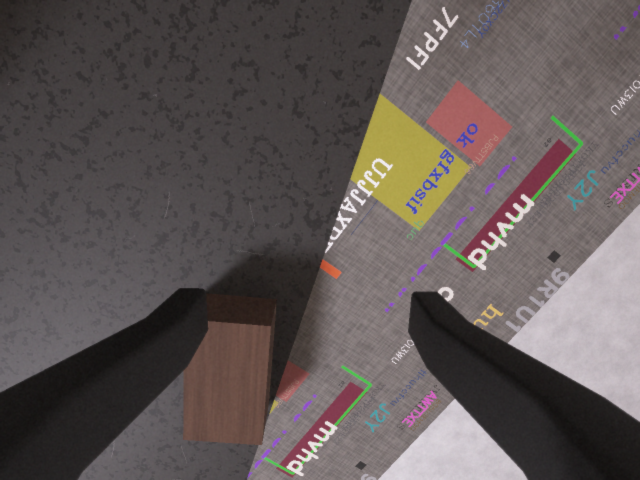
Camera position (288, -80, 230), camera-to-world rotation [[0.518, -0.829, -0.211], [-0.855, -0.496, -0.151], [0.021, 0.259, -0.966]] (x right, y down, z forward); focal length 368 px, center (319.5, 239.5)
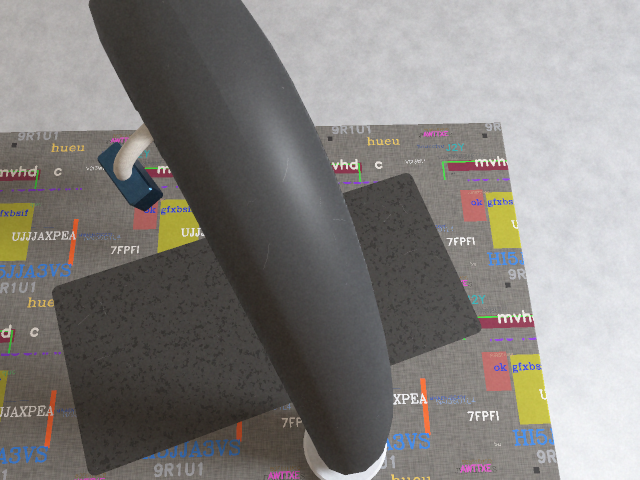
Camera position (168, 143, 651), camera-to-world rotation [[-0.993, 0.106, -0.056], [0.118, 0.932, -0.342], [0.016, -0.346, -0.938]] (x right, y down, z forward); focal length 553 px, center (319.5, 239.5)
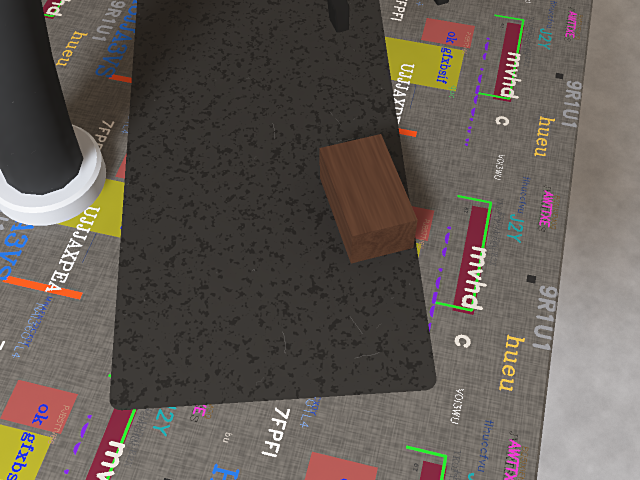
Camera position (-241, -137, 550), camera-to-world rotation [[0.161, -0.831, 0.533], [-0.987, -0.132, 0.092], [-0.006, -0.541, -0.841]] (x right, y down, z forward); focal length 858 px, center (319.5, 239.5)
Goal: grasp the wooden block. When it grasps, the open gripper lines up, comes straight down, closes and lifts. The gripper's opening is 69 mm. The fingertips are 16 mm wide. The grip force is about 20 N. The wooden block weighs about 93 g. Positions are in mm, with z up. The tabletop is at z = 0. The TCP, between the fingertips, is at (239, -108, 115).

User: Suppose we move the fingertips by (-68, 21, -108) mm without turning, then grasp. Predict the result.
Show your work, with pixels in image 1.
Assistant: Open fingertips: (176, 304) and (282, 306)
Their height above the table: 7 mm
Way in: clear.
The fingers overlap it by 31 mm from their tips.
Width at the pads: 49 mm
Once gripped, the pads press on it head-on.
Weight: about 93 g
Center of mass: (231, 367), 39 mm horizontally from the middle of where it's gripped
The pads can hold that.
Answer: It's held firmly, and lifts cleanly.
